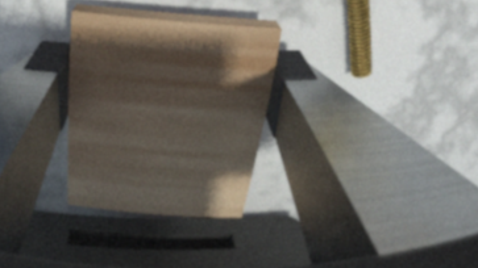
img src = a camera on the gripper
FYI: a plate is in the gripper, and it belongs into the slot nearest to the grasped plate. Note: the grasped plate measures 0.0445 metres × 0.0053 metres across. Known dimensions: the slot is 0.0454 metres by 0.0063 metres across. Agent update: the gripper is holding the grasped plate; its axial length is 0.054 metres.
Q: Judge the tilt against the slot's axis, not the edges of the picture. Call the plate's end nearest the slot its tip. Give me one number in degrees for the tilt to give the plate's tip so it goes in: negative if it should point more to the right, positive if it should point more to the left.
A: -2°
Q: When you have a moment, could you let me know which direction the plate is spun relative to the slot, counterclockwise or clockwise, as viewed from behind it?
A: Clockwise
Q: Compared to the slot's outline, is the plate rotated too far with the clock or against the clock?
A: with
